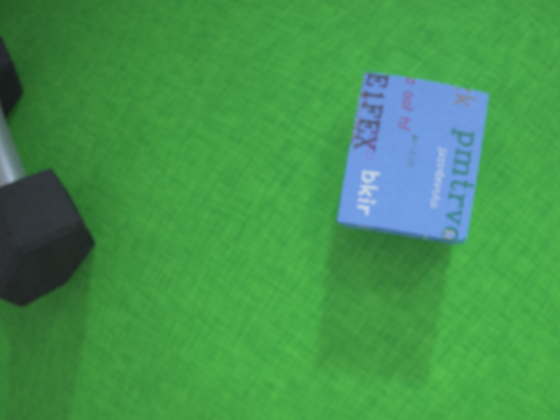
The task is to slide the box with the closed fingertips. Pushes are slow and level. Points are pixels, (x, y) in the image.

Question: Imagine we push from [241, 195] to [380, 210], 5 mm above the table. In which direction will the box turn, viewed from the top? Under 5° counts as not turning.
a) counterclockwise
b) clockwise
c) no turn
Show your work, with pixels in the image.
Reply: In the image, it goes mostly right.
The center of mass is at [412, 160]. Projected to the push's height, it's at [411, 165].
The push's line passes below the center of mass.
Pushing right, below the center of mass, turns it counterclockwise.
Answer: a
